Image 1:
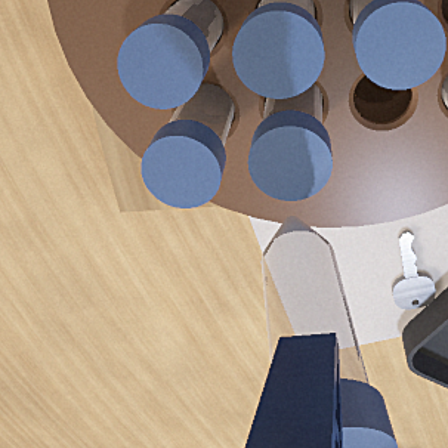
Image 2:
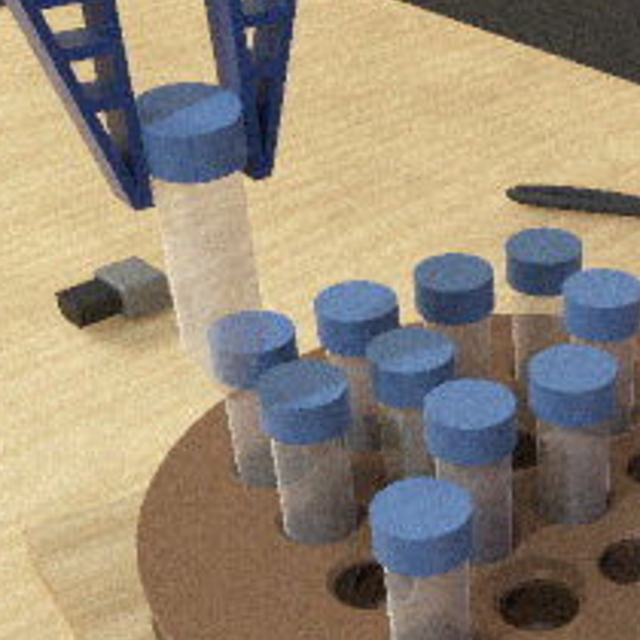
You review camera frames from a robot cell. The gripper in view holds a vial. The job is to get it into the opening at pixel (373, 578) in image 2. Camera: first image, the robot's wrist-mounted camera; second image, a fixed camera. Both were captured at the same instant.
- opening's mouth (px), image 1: (383, 99)
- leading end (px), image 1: (292, 222)
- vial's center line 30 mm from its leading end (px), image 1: (305, 301)
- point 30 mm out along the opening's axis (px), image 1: (397, 140)
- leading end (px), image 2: (233, 394)
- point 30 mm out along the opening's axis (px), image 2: (361, 476)
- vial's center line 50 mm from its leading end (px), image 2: (201, 202)
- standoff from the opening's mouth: 41.3 mm
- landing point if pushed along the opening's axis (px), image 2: (258, 537)
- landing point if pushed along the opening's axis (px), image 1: (294, 151)

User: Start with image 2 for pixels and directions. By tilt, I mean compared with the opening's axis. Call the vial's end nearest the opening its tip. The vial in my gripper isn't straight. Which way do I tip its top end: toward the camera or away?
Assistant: Away from the camera.

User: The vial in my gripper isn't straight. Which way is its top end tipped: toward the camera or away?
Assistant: Toward the camera.

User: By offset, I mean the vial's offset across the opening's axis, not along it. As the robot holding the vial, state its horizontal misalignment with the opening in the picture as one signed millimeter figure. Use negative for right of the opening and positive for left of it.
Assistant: +25.4 mm

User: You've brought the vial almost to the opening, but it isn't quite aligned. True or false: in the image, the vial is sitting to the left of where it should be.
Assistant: True

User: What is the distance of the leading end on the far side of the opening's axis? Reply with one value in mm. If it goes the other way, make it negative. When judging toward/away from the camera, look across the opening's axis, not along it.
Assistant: 22.0

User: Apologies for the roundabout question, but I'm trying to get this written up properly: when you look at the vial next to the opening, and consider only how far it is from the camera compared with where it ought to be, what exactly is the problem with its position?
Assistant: It's too far from the camera
